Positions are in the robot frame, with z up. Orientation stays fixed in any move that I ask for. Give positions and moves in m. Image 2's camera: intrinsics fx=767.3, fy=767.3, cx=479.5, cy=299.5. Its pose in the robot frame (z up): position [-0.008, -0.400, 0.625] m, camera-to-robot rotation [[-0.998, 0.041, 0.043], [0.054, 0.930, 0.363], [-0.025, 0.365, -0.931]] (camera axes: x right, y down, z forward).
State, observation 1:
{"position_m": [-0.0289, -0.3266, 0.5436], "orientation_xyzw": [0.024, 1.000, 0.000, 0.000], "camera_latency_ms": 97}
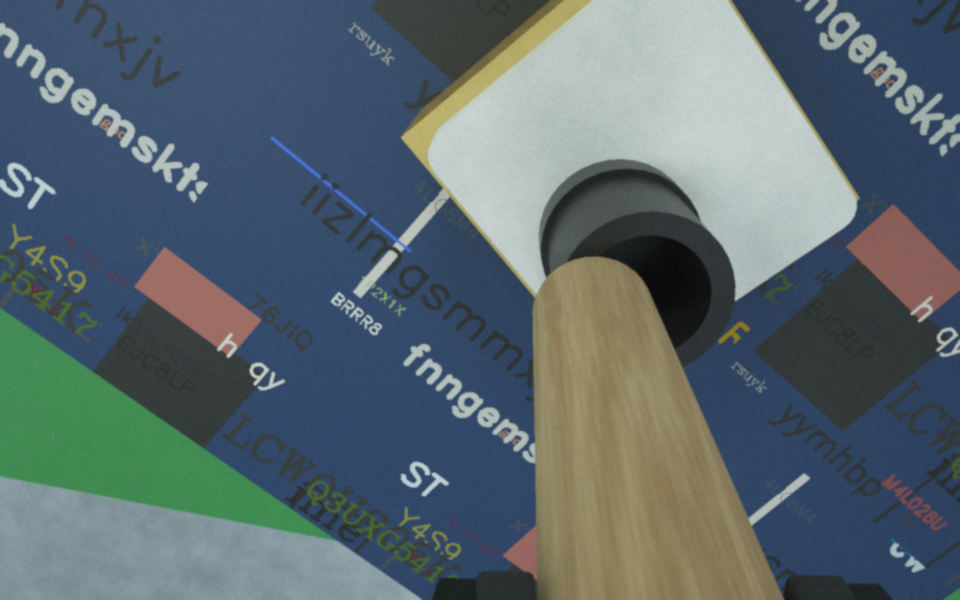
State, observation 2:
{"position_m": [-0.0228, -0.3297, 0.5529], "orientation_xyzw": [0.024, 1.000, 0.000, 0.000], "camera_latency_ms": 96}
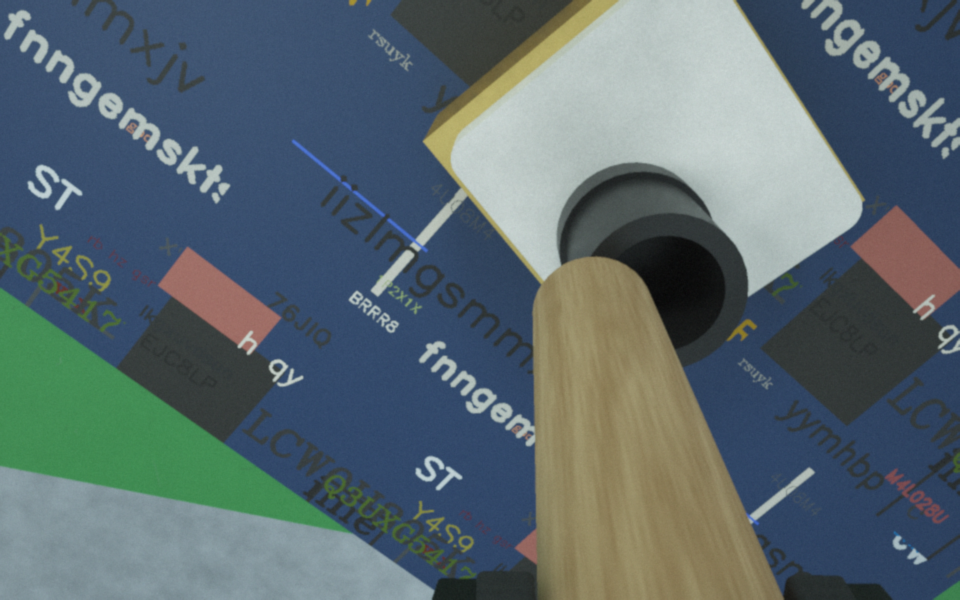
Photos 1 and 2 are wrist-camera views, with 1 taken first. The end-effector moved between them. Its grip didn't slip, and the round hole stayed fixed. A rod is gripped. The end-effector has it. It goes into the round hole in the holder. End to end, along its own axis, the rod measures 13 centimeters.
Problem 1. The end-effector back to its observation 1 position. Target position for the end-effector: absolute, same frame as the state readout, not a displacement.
[-0.0289, -0.3266, 0.5436]

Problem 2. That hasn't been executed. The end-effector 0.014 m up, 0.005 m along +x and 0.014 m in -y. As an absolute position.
[-0.0178, -0.3437, 0.5669]
